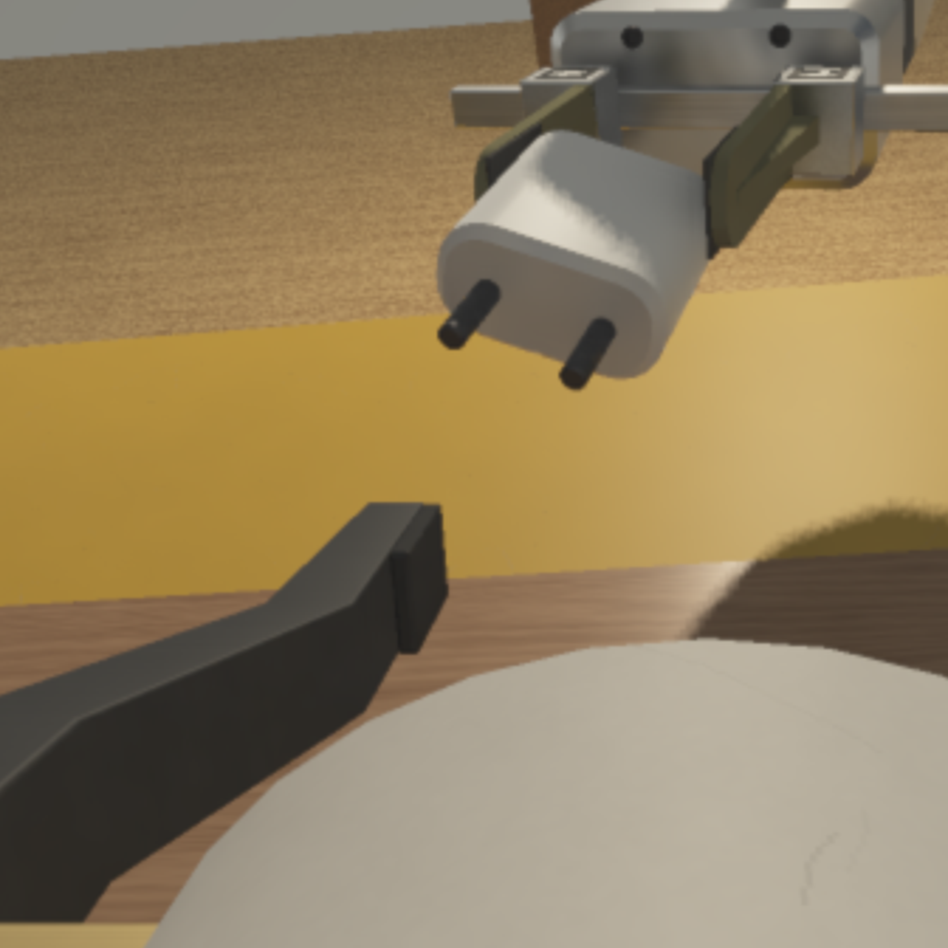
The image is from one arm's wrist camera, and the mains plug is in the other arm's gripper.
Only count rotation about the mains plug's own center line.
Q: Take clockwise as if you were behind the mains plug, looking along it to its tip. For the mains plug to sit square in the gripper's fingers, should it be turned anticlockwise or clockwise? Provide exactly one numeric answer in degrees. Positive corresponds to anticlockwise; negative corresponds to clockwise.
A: -18
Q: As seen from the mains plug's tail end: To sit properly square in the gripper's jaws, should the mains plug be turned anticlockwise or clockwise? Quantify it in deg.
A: 18° clockwise
